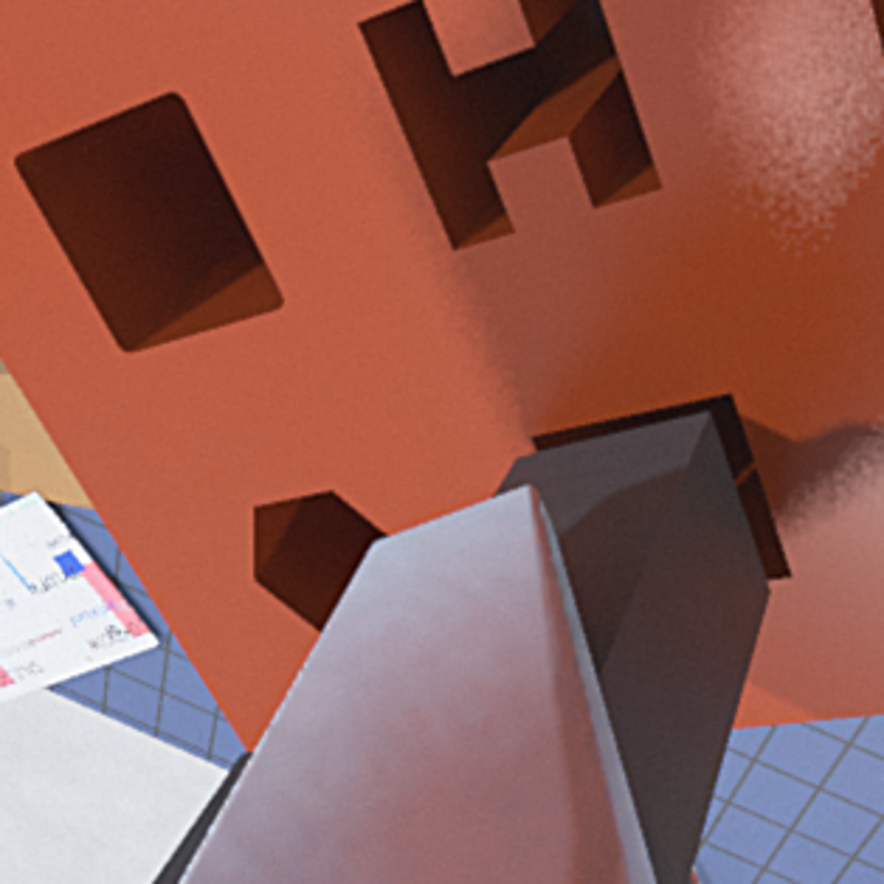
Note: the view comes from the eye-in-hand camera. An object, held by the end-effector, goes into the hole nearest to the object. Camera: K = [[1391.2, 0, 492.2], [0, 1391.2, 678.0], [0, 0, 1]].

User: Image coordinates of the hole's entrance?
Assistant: x=661, y=507
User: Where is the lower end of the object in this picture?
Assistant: x=645, y=520
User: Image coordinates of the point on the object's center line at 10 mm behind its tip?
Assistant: x=620, y=578
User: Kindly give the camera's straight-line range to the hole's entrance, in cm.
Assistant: 13.2 cm
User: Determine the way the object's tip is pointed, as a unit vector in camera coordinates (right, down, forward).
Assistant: [0.30, -0.59, 0.75]
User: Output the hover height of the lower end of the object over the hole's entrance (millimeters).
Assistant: 2 mm
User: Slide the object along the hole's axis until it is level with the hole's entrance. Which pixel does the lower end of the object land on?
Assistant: x=650, y=509
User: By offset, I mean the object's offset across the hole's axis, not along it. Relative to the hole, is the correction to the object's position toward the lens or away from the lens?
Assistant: Toward the lens
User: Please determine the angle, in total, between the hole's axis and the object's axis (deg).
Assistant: 3°
